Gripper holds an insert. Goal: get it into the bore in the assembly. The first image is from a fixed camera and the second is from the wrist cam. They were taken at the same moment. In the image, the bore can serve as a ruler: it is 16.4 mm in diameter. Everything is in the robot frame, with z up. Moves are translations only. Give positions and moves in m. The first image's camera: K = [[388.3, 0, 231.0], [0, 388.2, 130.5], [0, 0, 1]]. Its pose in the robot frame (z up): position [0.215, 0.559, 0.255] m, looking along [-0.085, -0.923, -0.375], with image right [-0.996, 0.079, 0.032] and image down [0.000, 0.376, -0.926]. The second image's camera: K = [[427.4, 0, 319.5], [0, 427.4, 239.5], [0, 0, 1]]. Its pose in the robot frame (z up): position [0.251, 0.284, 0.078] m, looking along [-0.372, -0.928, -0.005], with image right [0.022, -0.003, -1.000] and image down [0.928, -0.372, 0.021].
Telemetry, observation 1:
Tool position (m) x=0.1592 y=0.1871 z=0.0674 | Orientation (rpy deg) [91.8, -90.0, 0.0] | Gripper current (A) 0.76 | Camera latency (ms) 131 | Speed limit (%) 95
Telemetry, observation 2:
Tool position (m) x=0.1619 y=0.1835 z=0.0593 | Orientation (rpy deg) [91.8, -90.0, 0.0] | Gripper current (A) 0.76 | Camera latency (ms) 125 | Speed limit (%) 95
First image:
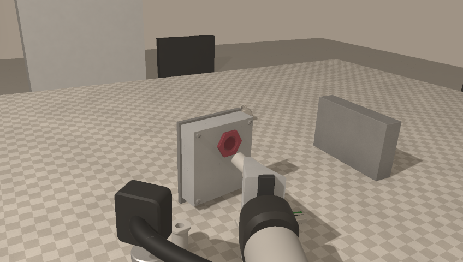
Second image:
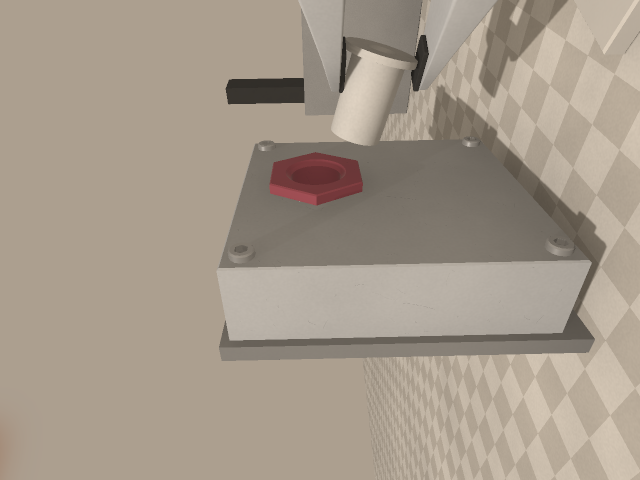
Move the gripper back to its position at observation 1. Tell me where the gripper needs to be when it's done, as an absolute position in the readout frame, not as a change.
x=0.1592 y=0.1871 z=0.0674
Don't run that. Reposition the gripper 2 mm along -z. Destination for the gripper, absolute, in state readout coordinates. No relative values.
x=0.1619 y=0.1835 z=0.0573
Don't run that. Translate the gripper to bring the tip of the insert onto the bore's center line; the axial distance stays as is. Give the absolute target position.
x=0.1617 y=0.1834 z=0.0718
